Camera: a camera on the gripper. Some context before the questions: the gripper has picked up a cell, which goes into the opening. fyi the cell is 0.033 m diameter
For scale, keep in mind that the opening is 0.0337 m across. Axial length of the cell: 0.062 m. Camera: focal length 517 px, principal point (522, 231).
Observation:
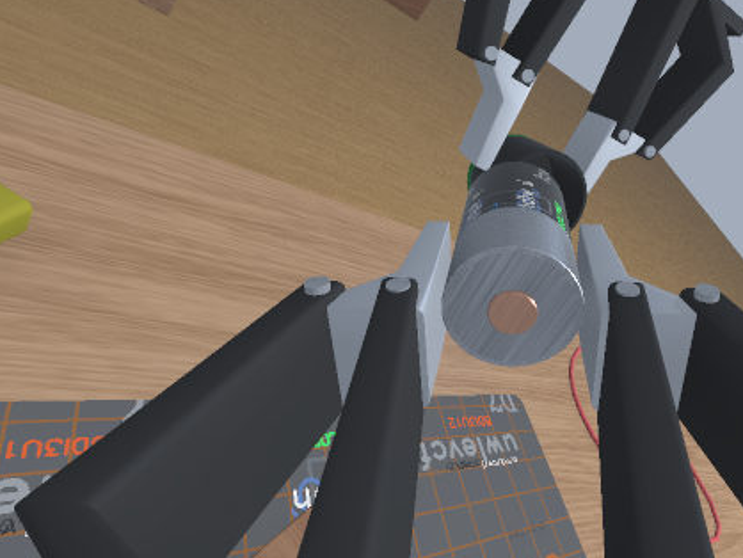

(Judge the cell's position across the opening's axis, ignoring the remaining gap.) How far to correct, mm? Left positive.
-13.8 mm
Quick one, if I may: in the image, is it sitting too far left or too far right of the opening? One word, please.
left
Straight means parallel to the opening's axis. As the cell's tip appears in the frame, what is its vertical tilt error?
Tip tilted up
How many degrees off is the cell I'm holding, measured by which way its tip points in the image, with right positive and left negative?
22°
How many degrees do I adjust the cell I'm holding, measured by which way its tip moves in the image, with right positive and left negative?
-22°
